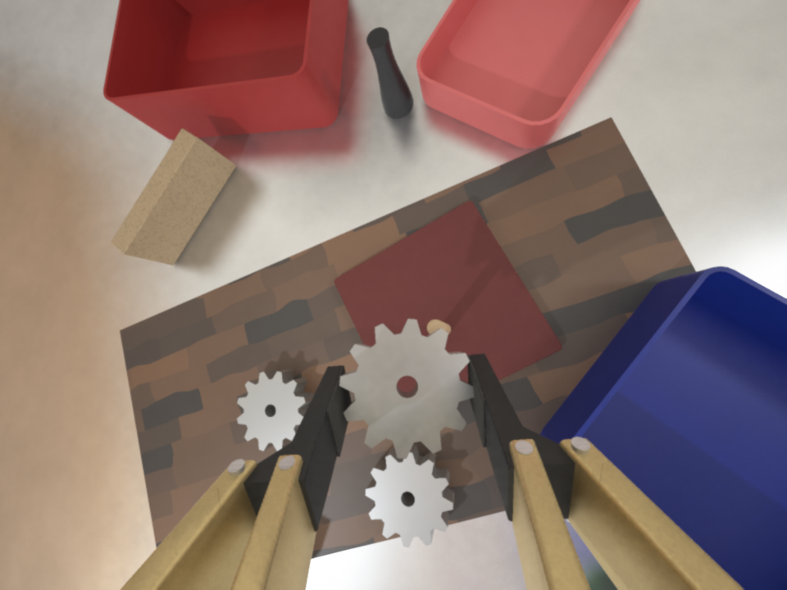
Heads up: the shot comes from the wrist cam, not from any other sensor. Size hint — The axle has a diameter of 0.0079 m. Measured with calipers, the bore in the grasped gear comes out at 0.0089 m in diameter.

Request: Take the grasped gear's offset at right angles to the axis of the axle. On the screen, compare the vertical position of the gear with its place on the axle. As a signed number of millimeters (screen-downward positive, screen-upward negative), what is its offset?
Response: +24.6 mm
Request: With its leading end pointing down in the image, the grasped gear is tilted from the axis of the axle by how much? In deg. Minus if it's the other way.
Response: 0.9
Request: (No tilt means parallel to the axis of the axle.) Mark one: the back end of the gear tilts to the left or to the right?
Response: right
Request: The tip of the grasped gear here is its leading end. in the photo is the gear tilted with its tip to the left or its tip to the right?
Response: left
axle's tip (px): (435, 327)
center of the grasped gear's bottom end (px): (406, 381)
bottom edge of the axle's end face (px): (435, 335)
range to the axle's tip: 15.4 cm
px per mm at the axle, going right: 2.1
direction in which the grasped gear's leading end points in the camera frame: [0.00, 0.14, 0.99]
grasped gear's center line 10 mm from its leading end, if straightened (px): (401, 385)
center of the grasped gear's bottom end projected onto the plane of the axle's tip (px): (410, 379)
